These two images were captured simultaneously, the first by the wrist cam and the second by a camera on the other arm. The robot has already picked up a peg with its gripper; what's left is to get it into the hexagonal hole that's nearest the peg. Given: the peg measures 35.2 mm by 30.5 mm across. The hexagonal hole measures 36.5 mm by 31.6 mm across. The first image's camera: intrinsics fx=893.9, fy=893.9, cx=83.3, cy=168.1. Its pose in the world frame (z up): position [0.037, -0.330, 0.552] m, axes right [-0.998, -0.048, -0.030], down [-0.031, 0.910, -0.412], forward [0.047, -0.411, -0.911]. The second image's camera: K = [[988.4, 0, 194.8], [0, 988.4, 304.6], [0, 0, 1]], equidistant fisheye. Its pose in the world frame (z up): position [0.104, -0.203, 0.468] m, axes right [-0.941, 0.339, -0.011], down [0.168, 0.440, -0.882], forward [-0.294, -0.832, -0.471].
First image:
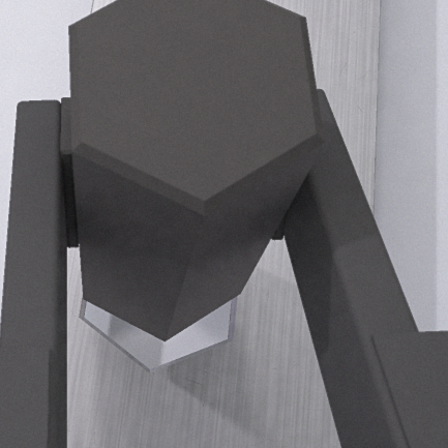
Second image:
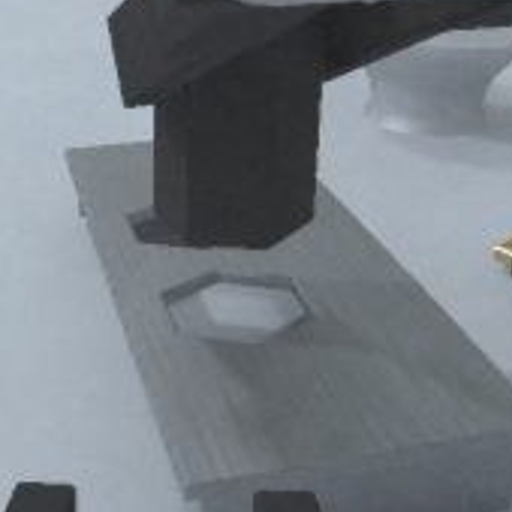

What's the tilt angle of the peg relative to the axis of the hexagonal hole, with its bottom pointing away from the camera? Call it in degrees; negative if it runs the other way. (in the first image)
+1

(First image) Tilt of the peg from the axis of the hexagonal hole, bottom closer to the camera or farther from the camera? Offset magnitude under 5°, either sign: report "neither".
neither

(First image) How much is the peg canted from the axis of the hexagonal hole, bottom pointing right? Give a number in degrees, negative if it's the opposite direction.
-1

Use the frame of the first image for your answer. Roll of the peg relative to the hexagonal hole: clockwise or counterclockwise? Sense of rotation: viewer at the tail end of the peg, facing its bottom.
Counterclockwise

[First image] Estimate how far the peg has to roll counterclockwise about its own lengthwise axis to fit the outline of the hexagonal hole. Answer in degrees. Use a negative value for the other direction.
-11
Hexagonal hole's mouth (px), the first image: (161, 286)
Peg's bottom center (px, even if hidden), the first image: (158, 254)
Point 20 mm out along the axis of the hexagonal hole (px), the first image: (165, 256)
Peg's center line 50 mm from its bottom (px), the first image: (178, 153)
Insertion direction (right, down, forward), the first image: [0.03, 0.41, 0.91]
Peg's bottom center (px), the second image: (233, 220)
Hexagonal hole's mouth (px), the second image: (238, 303)
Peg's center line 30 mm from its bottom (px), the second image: (236, 89)
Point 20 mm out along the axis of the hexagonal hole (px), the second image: (239, 223)
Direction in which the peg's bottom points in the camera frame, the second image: [-0.01, 0.87, 0.49]
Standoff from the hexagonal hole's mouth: 21 mm
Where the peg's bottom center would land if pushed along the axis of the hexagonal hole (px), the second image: (232, 304)
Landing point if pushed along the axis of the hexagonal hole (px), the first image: (154, 285)
